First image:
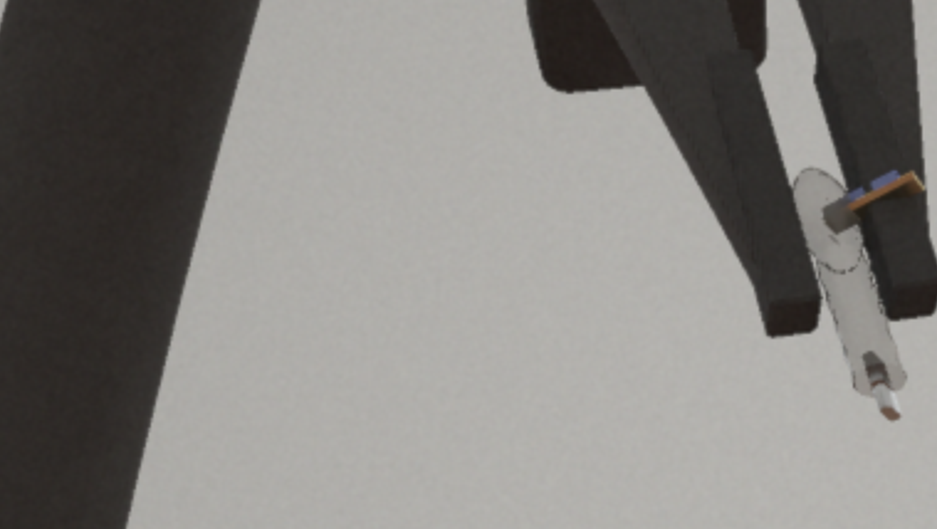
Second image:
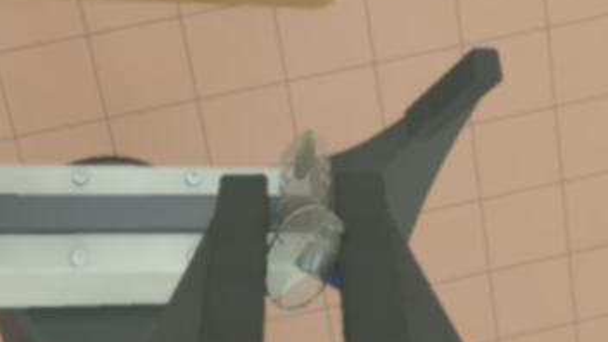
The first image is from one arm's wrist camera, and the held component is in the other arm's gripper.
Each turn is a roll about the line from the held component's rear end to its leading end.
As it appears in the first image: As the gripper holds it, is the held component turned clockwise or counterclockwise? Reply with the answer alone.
counterclockwise
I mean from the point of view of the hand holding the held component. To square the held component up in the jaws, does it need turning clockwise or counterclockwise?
counterclockwise
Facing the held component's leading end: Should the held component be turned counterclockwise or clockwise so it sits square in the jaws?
clockwise
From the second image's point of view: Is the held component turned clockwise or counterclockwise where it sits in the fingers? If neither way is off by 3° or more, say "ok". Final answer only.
clockwise
